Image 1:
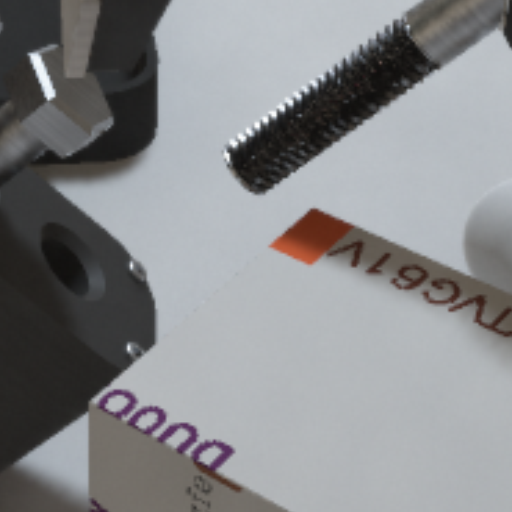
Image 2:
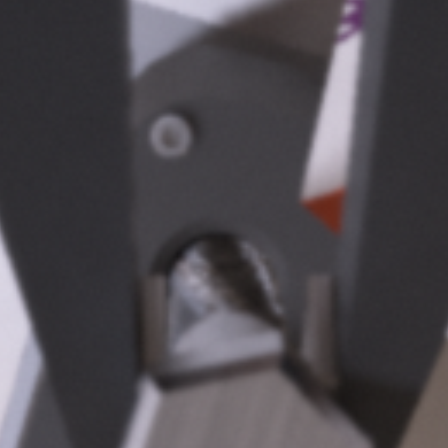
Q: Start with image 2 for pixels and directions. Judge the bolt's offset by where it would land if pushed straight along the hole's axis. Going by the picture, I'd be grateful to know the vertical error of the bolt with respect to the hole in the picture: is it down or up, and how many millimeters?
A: Up, 6.8 mm

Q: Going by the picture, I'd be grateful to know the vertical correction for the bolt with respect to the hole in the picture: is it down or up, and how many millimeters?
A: Down, 6.8 mm
